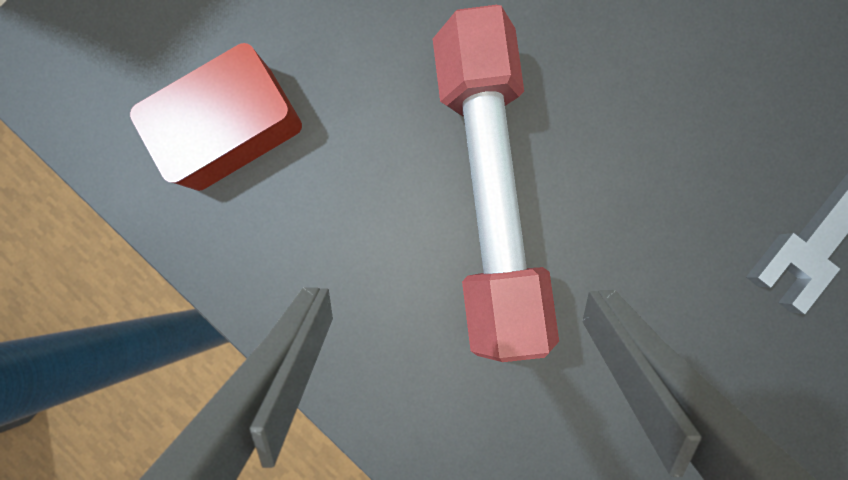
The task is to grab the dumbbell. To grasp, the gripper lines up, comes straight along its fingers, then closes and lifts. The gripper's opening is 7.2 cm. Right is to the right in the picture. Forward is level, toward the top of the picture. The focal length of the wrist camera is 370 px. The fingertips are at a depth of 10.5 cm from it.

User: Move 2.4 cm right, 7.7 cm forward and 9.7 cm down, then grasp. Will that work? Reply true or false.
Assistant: false

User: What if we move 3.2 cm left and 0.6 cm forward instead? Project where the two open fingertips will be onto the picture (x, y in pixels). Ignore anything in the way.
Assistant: (221, 280) and (469, 282)

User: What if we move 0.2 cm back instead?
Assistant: (332, 310) and (586, 313)
